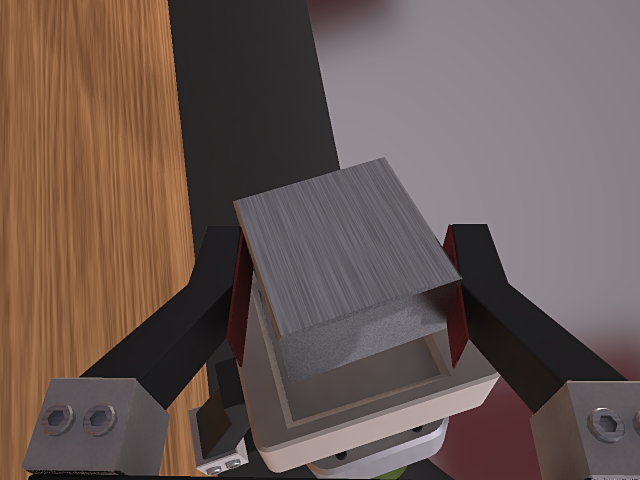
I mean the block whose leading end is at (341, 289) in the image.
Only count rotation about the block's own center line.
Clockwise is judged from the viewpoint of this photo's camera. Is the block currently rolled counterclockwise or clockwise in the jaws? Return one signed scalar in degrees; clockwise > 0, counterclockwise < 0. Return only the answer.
-21
